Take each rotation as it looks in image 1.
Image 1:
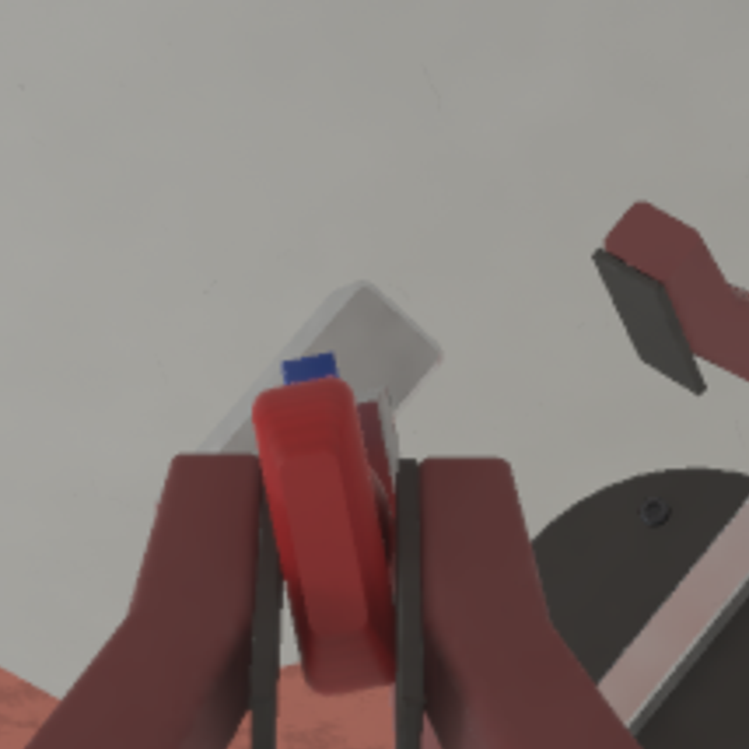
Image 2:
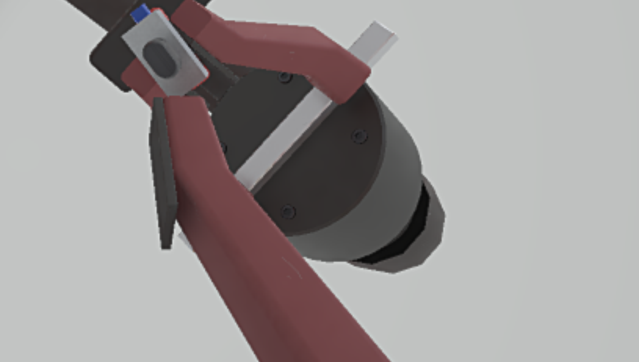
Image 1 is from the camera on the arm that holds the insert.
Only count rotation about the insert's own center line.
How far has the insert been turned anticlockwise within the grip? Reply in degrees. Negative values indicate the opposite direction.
12

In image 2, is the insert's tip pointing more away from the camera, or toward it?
Toward

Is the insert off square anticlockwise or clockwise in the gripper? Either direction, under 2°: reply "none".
Anticlockwise

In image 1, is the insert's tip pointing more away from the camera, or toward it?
Away
